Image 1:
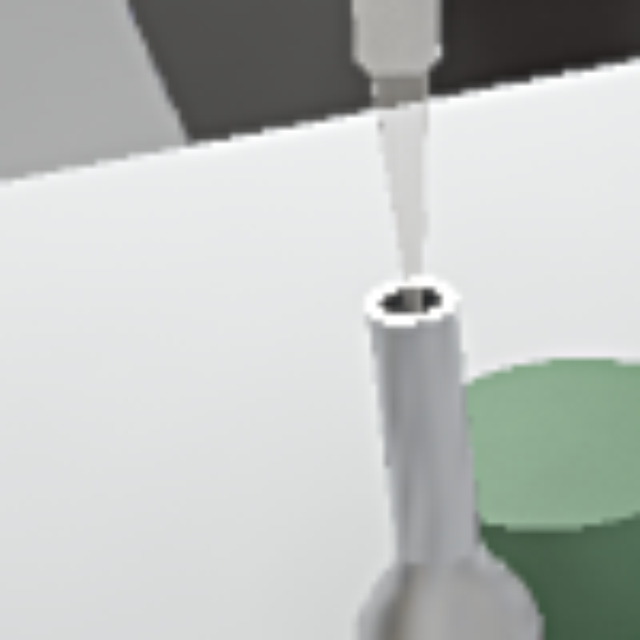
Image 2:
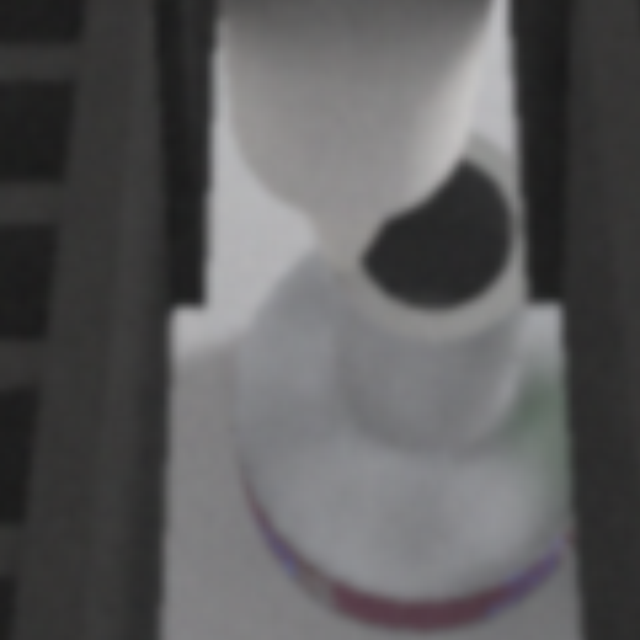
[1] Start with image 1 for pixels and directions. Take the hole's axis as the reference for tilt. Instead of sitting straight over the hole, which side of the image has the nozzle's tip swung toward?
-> Left
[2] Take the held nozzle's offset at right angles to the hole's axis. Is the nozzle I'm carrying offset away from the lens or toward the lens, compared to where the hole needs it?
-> It's offset toward the lens.
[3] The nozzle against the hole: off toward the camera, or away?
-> toward the camera
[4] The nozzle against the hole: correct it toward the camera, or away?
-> away
